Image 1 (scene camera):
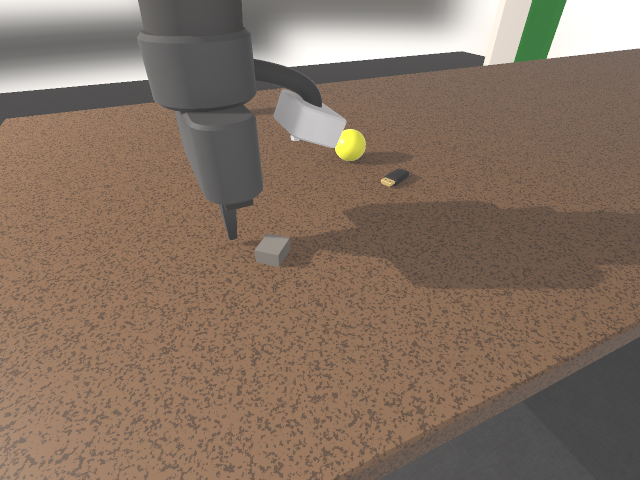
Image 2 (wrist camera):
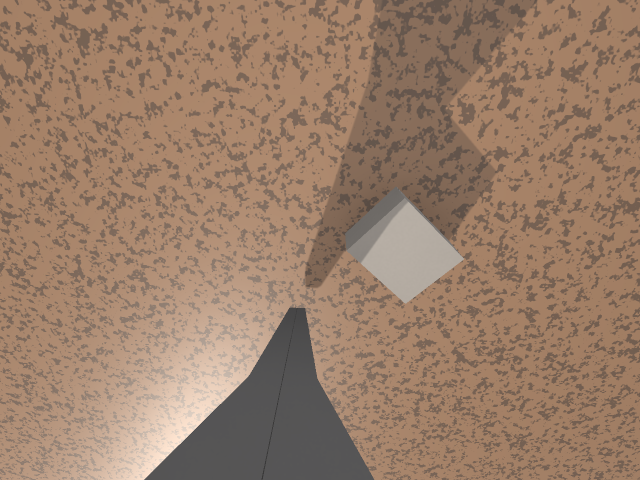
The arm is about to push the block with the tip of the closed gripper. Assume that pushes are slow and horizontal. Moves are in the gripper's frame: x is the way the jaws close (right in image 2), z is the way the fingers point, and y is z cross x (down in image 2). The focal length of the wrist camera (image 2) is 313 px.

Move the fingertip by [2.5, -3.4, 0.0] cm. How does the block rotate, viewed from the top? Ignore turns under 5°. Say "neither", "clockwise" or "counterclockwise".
clockwise
